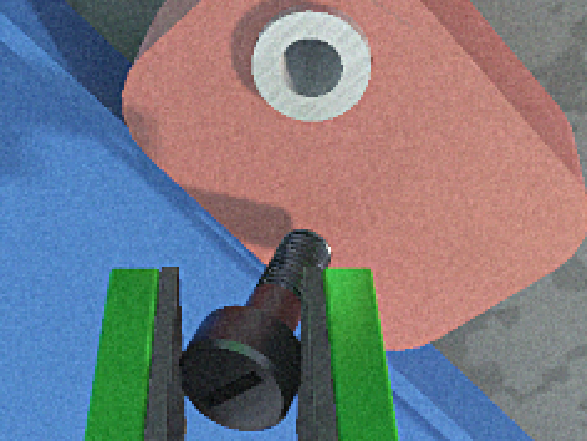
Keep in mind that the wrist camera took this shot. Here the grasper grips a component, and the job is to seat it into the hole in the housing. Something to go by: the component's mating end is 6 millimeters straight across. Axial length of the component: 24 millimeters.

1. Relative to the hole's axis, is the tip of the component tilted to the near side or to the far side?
Near side
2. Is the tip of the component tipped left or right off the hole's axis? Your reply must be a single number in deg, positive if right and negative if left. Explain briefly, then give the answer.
Tip at (307, 249)
20 mm back along its center line: (244, 365)
If it were straight, that would be at (289, 371)
The difference has a component of 45.7 px left
At about 10.44 px/mm, that's 45.7 / 10.44 = 4.4 mm
Its back end leans asin(4.4 / 20) = 13° that way, so its tip points right
=> 13
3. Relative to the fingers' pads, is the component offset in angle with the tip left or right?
Right
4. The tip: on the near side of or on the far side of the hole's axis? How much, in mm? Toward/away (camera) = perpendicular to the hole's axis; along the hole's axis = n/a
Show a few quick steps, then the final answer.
Tip at (307, 249), hole at (310, 68)
Gap along the axis ≈ 0.7 mm
Pushed straight in, it lands at (307, 245)
Its miss has a component of 175.6 px to the far side
Scale that way ≈ 8.31 px/mm
Offset = 175.6 / 8.31 = 21.1 mm
=> Far side, 21.1 mm
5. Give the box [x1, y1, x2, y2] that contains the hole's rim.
[279, 38, 342, 97]
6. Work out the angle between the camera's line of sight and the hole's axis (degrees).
26 degrees
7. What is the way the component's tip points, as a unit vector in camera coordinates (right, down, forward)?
[0.35, -0.59, 0.73]
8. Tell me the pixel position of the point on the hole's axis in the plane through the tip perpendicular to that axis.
(310, 71)
